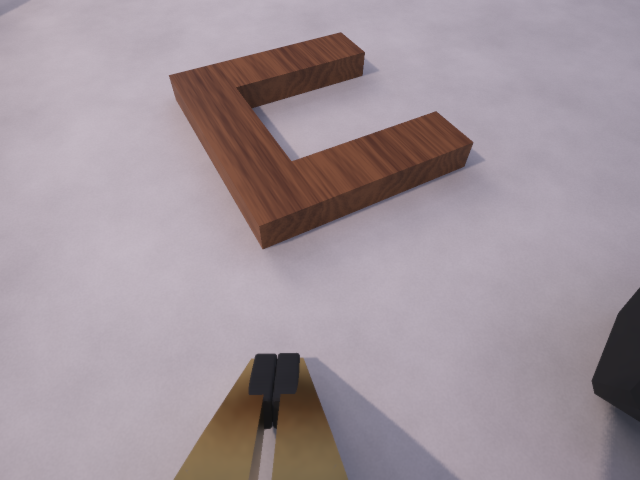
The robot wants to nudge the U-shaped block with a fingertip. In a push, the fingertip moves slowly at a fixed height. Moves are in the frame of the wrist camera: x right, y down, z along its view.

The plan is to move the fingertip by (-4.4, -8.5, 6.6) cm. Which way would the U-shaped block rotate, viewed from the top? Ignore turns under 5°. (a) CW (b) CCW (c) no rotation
c
